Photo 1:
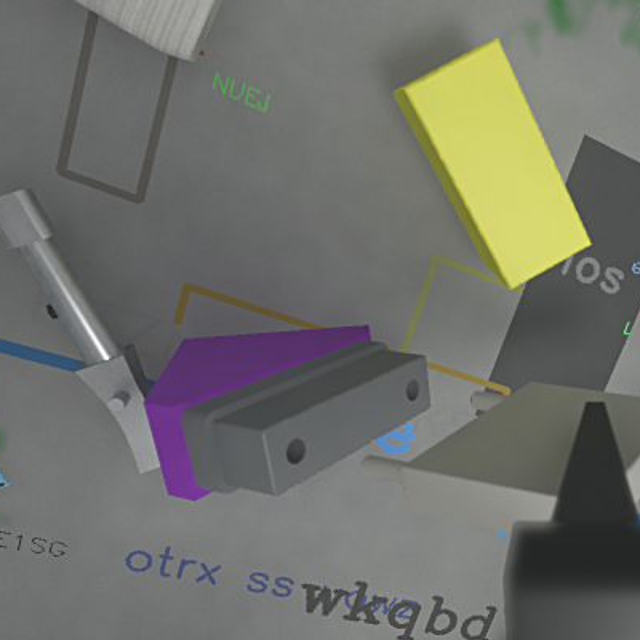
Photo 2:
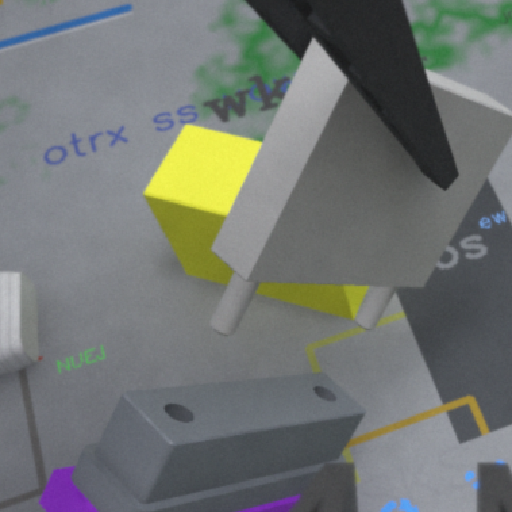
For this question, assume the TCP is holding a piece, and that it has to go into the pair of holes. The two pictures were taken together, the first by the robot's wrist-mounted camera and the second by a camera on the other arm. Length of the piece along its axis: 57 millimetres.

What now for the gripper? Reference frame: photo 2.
It's lined up and straight, so guide it straight in.
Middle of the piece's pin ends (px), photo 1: x=426, y=429
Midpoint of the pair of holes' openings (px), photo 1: x=360, y=417
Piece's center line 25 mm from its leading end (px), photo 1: x=517, y=445
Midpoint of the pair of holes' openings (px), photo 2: x=259, y=402
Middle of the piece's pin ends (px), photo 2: x=299, y=327
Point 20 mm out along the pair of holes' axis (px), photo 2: x=300, y=325
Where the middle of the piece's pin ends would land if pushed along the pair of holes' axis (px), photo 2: x=259, y=402
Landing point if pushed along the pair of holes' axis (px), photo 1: x=360, y=417
